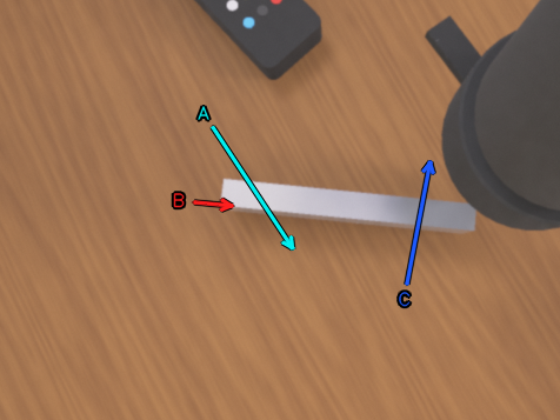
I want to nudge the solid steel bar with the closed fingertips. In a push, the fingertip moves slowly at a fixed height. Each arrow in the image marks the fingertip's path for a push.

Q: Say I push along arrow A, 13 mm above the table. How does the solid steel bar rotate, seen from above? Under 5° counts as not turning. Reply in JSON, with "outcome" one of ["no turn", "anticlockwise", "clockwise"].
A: {"outcome": "anticlockwise"}
